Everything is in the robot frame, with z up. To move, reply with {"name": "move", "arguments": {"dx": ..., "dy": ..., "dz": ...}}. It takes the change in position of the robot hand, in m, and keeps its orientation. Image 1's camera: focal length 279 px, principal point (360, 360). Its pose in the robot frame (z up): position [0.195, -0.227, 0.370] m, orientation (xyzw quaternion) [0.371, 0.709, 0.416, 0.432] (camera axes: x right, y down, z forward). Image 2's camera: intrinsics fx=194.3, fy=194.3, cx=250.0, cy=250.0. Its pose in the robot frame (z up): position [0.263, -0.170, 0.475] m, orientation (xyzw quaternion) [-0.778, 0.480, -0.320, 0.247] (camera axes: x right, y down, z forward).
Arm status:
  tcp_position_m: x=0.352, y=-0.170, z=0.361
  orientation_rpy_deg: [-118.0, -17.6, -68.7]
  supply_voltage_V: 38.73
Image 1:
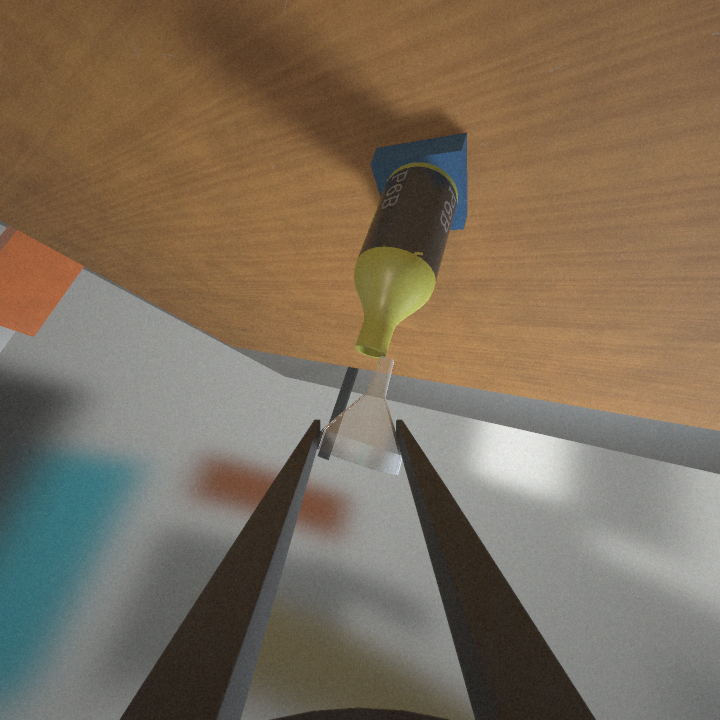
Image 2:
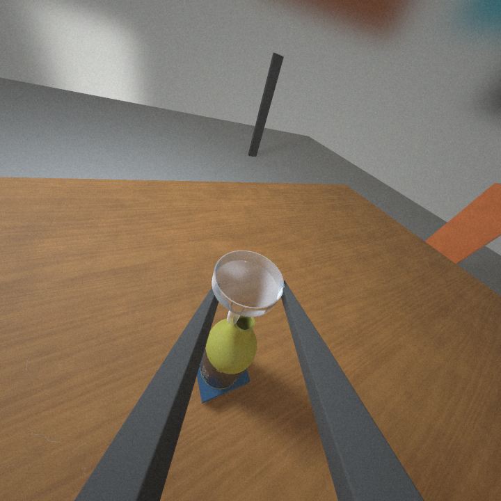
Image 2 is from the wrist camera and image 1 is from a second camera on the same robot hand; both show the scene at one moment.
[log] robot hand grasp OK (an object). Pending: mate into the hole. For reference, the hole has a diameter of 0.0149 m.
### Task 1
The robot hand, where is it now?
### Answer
x=0.352, y=-0.170, z=0.361
